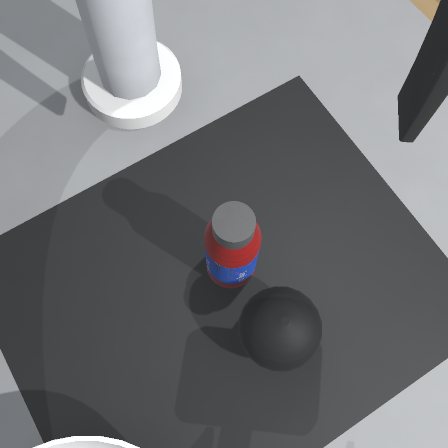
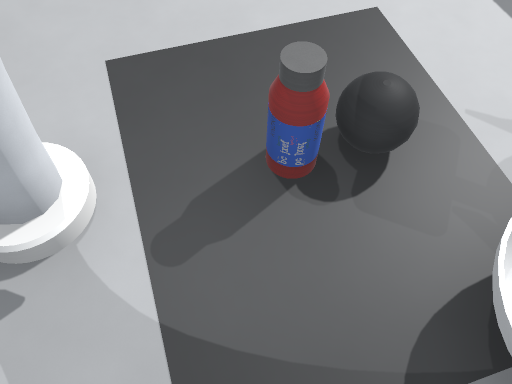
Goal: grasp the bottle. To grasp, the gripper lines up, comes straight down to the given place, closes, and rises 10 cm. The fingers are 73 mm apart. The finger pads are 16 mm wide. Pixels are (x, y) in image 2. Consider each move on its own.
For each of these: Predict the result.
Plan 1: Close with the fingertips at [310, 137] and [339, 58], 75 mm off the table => It slips out as the fingers close.
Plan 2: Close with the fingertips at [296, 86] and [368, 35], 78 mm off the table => A finger hits the bottle on the way in.
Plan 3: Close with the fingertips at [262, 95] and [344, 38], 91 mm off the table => It's held firmly, and lifts cleanly.
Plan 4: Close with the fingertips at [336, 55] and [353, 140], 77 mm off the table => The fingers miss it, and close on air.
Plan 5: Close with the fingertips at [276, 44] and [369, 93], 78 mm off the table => It slips out as the fingers close.
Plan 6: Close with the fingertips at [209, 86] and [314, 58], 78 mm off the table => A finger catches its edge, and pushes it aside.
